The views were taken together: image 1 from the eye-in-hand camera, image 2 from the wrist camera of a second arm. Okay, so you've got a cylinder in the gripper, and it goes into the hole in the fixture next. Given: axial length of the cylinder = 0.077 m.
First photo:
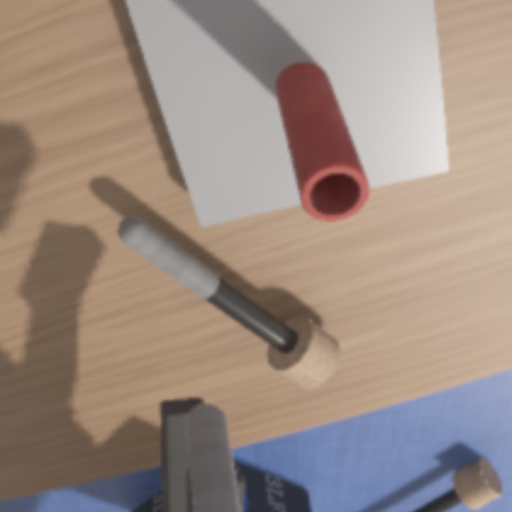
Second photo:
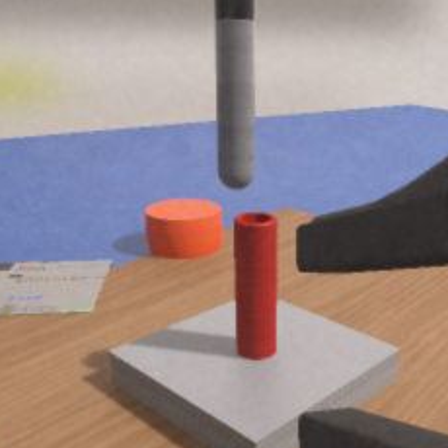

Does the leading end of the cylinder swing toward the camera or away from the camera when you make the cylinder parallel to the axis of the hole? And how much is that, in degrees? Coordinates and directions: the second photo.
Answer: away, 3°
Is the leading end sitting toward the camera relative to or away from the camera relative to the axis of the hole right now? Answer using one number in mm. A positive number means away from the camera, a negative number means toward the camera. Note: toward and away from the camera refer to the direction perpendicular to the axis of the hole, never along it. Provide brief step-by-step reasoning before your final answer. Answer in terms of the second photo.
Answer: The second photo: leading end at [236, 189], hole at [255, 217]
The first photo: leading end at [205, 408], hole at [335, 194]
Let g be the gap along the axis, d the offset away from the second photo's camera, and s the offset to the right in the second photo
s ≈ -4.4 mm
In the second photo it looks 5.7 mm out along the axis: 0.96 g + 0.29 d = 5.7
In the first photo it looks -33.5 mm across the axis (right is positive): 0.75 d + 0.66 s = -33.5
Solving: g = 18.3 mm, d = -40.8 mm
So: -40.8
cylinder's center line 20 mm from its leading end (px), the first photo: [215, 499]
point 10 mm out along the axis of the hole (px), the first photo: [346, 229]
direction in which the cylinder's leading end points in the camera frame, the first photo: [-0.16, -0.60, 0.78]
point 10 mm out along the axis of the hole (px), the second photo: [255, 182]
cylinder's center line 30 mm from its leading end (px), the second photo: [235, 27]
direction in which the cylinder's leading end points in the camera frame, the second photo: [-0.03, 0.93, 0.36]
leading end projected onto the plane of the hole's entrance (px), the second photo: [238, 274]
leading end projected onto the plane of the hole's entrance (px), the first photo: [201, 335]
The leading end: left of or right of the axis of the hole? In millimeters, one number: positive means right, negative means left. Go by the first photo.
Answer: -28.4
